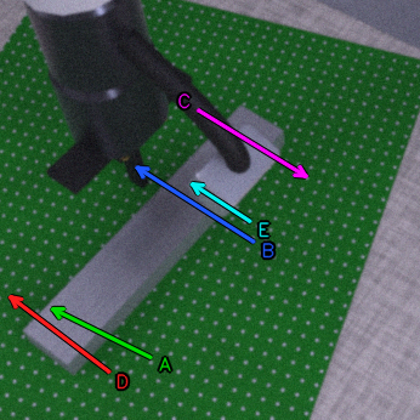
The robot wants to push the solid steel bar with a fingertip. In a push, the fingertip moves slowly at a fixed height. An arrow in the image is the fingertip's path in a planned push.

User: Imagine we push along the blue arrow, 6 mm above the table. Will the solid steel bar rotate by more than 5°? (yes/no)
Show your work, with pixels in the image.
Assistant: The push goes from [253, 241] to [137, 167].
In the image, it goes mostly left.
The center of mass is at [163, 230].
The push's line passes above the center of mass.
Pushing left, above the center of mass, turns it counterclockwise.
Answer: yes
